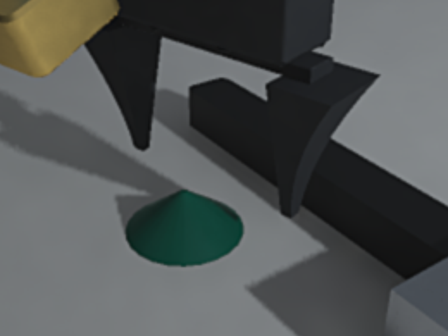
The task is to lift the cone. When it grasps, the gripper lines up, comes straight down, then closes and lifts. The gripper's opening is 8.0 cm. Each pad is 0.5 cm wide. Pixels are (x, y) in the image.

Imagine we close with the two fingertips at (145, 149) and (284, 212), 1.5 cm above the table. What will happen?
The fingers miss it, and close on air.
